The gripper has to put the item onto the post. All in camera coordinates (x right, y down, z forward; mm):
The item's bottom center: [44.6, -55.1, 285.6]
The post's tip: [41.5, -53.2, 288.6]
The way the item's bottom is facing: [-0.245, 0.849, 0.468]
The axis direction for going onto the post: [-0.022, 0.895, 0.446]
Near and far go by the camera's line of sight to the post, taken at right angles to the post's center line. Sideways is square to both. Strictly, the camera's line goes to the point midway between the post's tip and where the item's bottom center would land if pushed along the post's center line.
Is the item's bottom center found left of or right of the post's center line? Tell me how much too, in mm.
right, 3 mm
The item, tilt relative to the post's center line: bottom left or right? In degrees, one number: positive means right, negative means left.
-13
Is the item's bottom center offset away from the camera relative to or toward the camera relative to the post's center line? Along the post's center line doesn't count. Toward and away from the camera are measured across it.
toward
